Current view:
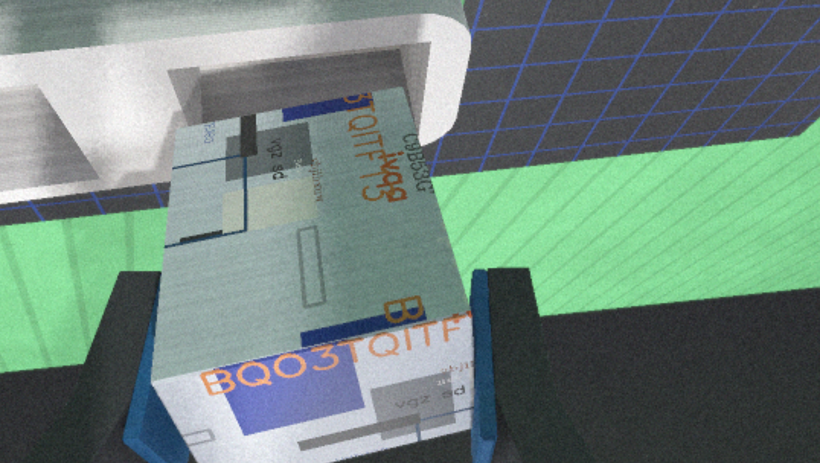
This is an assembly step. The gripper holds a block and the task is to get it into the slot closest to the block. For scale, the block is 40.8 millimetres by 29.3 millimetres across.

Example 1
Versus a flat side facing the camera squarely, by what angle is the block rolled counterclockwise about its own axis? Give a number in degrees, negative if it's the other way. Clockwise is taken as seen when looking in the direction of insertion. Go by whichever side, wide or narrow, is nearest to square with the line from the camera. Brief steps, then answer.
Across its leading end, its midline runs from (198,186) to (409,145)
Square to the camera, that would run from (196,178) to (410,152)
So it's rolled about 6° counterclockwise
=> 6
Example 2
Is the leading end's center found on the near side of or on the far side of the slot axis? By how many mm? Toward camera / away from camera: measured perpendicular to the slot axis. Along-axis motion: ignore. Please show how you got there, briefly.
Leading end at (306,165), slot at (308,108)
Gap along the axis ≈ 13.9 mm
Pushed straight in, it lands at (298,105)
Its miss has a component of 4.4 px to the near side
Scale that way ≈ 2.64 px/mm
Offset = 4.4 / 2.64 = 1.7 mm
=> Near side, 1.7 mm
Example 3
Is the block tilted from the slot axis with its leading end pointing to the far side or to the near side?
Far side
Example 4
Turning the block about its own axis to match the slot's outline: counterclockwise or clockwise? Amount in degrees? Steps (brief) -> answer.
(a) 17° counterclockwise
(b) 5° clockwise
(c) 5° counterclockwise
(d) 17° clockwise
Across its leading end, its midline runs from (198,186) to (409,145)
Matched to the slot, that would run from (196,179) to (410,151)
So it's rolled about 5° counterclockwise
=> b
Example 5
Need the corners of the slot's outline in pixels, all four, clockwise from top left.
(166,69), (431,41), (418,137), (203,165)
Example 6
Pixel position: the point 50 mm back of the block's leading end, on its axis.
(332,400)
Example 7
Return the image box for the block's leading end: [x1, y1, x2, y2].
[176, 85, 416, 238]
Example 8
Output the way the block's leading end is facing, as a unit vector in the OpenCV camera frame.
[-0.20, -0.60, 0.77]
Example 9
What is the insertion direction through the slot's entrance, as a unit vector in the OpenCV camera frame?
[-0.19, -0.84, 0.51]
